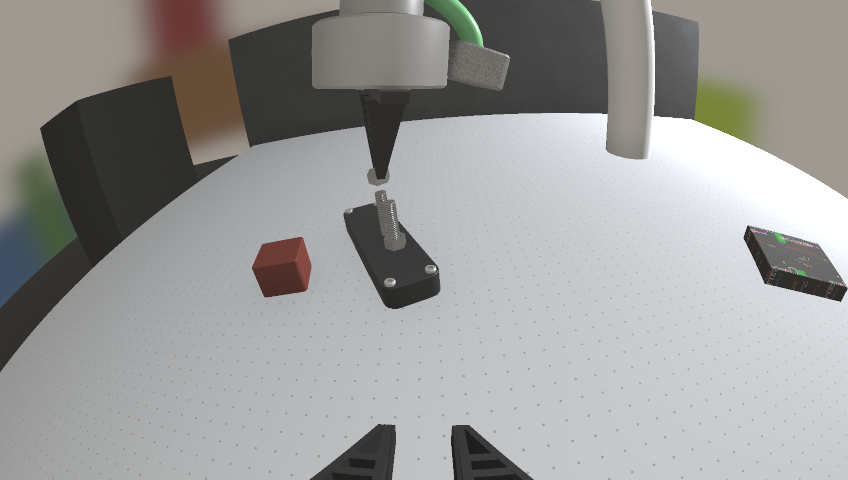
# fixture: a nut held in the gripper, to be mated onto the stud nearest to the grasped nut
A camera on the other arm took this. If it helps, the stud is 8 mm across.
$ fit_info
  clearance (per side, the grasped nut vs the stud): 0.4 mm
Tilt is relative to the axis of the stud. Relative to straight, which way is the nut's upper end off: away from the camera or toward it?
Its upper end is off toward the camera.

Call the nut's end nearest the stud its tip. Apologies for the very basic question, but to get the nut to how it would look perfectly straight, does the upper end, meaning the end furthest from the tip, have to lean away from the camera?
Yes

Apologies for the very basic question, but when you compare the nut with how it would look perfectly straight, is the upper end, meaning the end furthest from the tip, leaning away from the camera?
No
